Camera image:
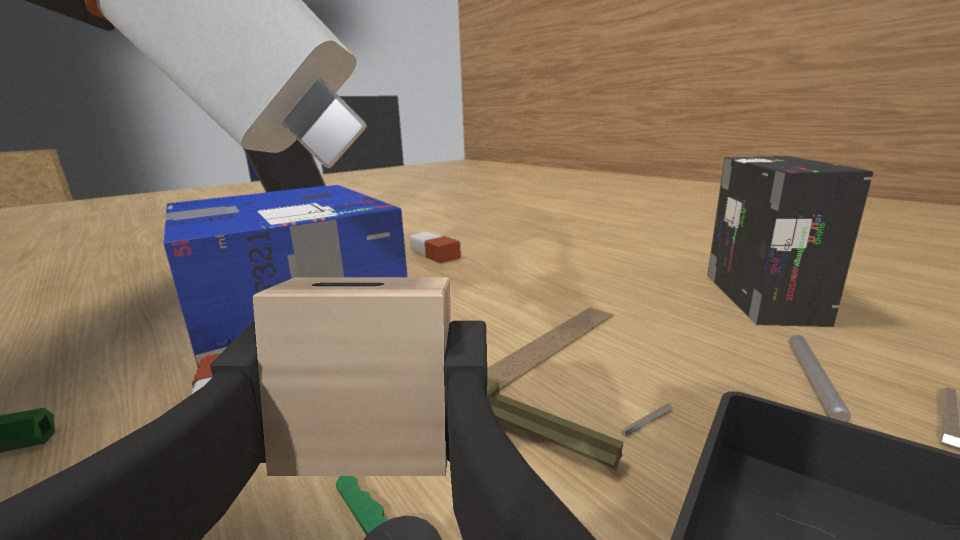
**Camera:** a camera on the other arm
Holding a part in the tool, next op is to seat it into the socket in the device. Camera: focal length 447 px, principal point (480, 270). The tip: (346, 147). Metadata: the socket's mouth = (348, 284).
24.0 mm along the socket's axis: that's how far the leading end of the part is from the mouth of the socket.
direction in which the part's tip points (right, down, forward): [0.70, 0.71, 0.07]
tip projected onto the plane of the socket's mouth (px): (352, 281)
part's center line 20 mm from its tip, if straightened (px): (341, 24)

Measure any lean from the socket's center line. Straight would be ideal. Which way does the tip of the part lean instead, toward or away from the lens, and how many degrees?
Toward the lens, 18.3°

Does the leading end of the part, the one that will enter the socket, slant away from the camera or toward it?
toward

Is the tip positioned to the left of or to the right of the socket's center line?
right

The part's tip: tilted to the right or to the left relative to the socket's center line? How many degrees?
41.5° right

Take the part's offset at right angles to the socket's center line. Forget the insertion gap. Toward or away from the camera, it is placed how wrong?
Too far away from the camera

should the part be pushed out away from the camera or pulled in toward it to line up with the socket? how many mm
pulled in toward the camera, 2.6 mm

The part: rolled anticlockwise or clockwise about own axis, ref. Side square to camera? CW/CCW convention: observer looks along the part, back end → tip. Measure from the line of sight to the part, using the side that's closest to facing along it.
clockwise

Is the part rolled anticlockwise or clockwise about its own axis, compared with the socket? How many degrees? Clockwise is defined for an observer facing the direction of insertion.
6.0° clockwise
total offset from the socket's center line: 0.27 cm
